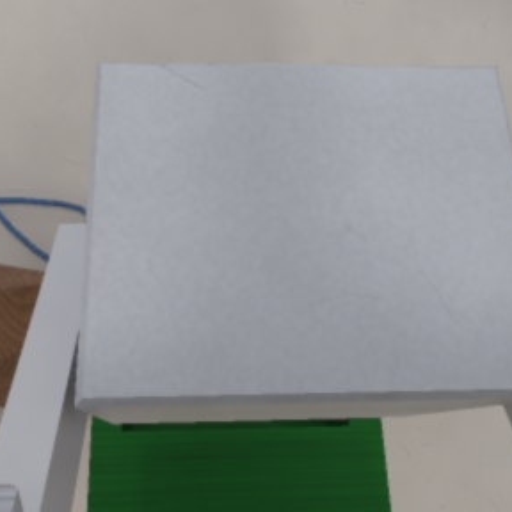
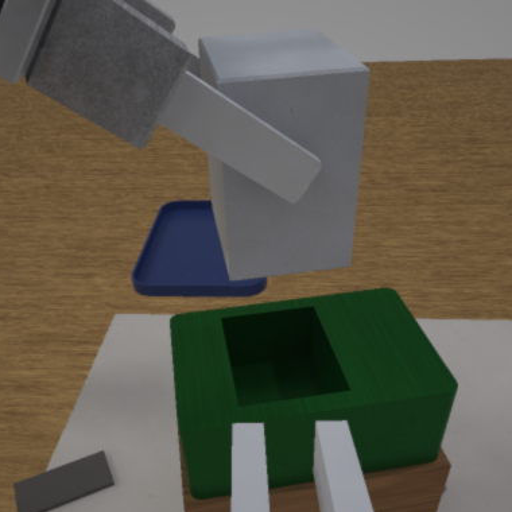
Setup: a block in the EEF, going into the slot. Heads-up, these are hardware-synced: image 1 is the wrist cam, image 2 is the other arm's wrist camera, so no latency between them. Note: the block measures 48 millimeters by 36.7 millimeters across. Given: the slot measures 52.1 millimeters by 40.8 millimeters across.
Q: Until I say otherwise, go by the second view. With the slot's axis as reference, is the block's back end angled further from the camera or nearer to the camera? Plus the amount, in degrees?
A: 1° nearer
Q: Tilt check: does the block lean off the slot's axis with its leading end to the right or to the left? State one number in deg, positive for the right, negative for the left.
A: 0
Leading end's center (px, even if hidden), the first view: (255, 305)
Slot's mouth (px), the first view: (233, 334)
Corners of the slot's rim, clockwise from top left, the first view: (127, 251), (333, 249), (349, 426), (121, 431)
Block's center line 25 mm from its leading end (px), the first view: (274, 275)
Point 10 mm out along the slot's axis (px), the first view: (237, 328)
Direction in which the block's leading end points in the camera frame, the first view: [-0.07, 0.45, 0.89]
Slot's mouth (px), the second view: (280, 351)
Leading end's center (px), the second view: (274, 235)
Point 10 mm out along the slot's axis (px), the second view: (280, 331)
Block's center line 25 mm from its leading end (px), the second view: (274, 163)
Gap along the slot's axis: 51.5 mm
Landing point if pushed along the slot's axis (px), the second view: (275, 351)
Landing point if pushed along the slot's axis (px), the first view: (234, 342)
